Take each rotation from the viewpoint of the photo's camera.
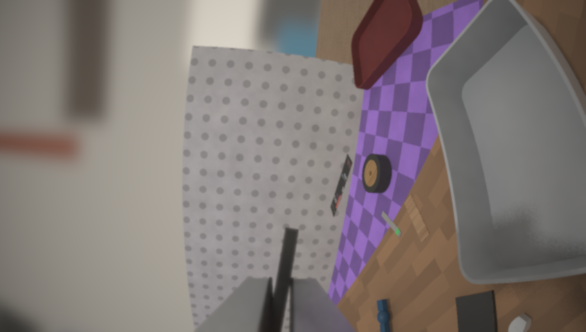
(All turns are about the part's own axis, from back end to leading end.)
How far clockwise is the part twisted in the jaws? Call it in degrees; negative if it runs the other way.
9
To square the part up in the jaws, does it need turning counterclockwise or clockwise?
counterclockwise
